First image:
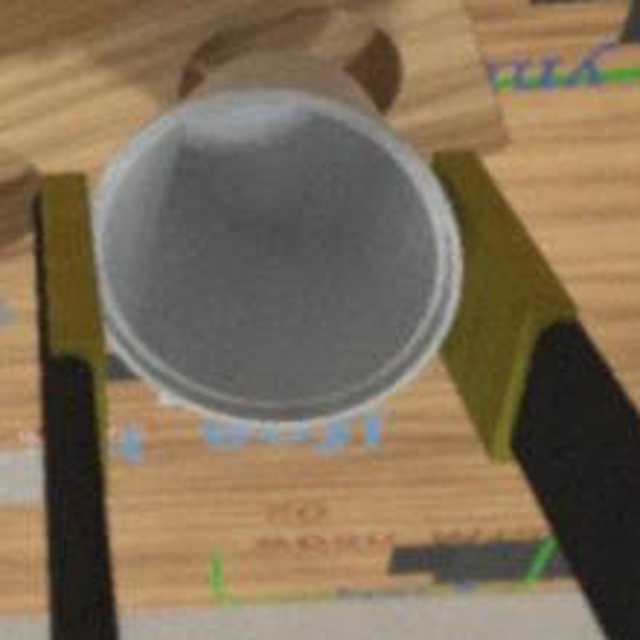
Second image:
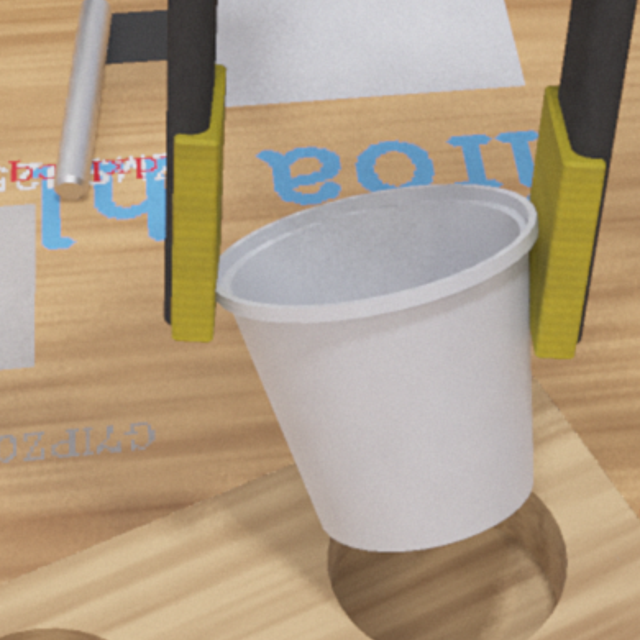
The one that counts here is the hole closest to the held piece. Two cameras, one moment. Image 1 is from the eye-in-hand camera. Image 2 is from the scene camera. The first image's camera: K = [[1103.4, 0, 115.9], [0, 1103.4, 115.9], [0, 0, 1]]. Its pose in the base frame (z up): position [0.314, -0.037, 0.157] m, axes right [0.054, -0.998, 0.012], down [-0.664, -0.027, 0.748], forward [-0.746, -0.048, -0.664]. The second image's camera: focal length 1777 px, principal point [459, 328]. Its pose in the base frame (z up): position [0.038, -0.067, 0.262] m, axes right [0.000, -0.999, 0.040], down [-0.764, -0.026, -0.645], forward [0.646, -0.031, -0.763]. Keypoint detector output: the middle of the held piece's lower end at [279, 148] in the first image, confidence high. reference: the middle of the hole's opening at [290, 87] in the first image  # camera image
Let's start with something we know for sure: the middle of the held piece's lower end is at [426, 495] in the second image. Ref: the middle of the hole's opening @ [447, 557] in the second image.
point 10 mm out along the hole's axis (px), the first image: [297, 134]
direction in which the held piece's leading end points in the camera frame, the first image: [0.18, -0.34, 0.92]
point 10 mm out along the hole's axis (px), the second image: [450, 520]
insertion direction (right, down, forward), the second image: [-0.04, 0.65, 0.76]
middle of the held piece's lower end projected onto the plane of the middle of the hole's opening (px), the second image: [424, 549]
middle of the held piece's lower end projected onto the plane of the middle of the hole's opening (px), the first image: [269, 81]

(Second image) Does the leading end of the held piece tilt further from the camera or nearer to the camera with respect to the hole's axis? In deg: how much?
nearer, 27 deg

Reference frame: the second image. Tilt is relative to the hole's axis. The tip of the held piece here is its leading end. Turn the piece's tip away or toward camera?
away

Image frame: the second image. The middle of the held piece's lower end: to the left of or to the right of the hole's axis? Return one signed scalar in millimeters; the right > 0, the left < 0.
-3.6

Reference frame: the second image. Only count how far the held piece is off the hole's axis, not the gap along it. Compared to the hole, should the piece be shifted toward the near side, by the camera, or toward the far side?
Toward the near side, 1.2 mm.

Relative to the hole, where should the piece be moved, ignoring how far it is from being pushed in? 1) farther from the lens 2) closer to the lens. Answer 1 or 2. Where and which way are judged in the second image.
2

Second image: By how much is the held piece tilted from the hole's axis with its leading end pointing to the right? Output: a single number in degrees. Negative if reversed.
13

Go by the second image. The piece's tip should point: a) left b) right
a

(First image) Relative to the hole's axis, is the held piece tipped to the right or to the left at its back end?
left
